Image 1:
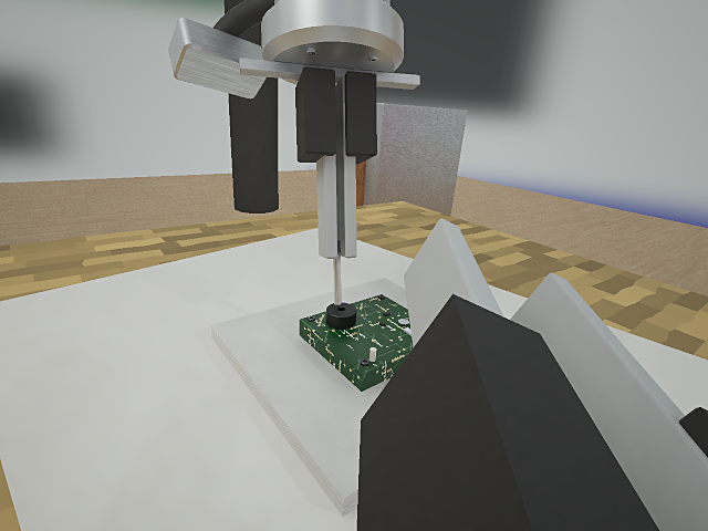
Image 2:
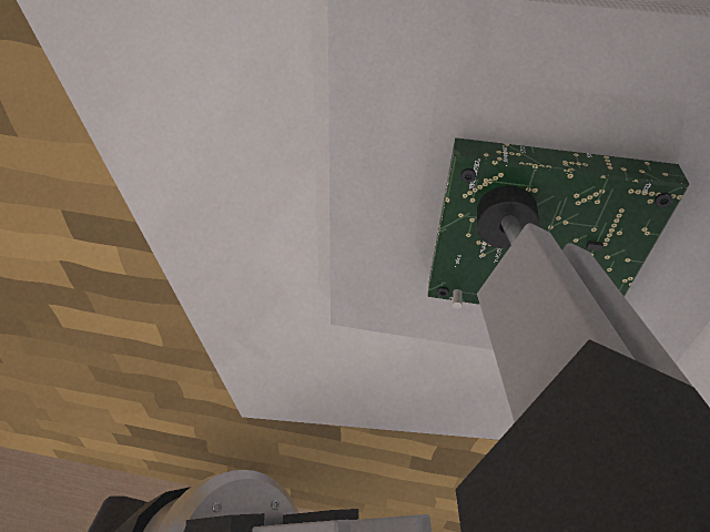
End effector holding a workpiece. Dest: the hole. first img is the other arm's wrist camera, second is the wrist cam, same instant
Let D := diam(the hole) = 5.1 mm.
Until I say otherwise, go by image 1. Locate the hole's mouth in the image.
[341, 309]
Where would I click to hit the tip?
[337, 303]
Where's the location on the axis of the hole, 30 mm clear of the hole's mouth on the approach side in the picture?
[343, 264]
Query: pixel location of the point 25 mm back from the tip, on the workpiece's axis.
[336, 264]
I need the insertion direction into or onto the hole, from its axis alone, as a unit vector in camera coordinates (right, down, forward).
[-0.06, 0.93, 0.37]
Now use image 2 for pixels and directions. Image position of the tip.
[509, 222]
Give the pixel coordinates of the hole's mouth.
[507, 227]
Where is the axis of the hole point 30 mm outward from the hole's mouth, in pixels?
[512, 295]
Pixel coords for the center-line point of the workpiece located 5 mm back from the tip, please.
[512, 229]
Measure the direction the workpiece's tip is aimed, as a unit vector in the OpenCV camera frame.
[0.05, -0.47, 0.88]
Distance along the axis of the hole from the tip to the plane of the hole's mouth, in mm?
2 mm
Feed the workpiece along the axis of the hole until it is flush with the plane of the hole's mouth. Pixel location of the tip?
[508, 217]
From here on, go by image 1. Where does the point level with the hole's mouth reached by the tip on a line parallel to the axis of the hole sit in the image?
[337, 307]
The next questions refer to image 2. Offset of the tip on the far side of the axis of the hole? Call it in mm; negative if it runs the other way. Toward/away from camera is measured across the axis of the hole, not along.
-4
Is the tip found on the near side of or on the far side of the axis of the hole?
Near side
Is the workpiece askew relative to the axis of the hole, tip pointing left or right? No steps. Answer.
Left
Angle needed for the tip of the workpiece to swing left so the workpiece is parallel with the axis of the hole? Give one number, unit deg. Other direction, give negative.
-10
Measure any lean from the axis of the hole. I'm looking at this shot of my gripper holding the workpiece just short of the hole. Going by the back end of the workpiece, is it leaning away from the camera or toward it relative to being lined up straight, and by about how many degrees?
Toward the camera, 13°
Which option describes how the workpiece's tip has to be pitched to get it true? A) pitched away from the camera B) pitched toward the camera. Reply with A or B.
B
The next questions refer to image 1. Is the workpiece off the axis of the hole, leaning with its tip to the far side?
No
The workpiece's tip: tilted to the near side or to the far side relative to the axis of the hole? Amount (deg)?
Near side, 16°
